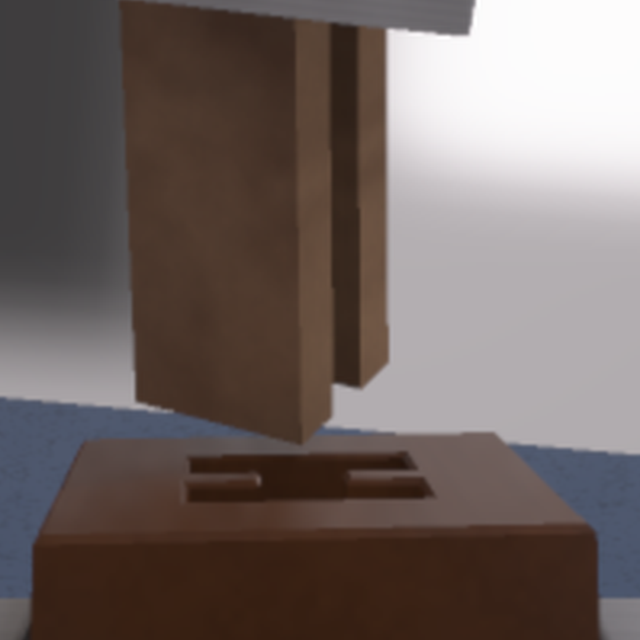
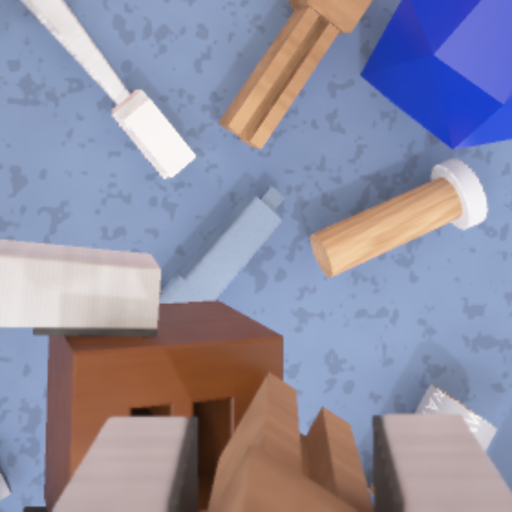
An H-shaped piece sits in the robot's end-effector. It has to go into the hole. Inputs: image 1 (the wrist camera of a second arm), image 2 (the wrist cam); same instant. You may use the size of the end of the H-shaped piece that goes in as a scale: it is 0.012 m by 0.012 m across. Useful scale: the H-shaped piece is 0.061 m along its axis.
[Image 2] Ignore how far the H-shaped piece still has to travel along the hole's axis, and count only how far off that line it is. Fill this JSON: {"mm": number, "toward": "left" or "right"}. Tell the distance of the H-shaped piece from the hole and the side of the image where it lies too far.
{"mm": 12.3, "toward": "right"}

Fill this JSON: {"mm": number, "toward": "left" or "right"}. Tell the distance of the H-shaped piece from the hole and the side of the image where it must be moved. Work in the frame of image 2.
{"mm": 12.3, "toward": "left"}

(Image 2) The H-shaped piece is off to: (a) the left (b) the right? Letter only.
b

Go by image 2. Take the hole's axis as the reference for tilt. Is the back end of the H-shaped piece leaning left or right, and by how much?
Left, 19°

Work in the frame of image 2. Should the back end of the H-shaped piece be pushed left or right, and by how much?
Right, 19°

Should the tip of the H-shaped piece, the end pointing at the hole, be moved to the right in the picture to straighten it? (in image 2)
No

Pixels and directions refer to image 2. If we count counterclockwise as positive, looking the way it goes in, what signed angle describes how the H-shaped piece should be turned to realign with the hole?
32°

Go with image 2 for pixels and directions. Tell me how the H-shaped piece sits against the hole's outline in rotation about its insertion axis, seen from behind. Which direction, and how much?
Clockwise, 32 degrees

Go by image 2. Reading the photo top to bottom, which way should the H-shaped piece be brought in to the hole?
Toward the bottom
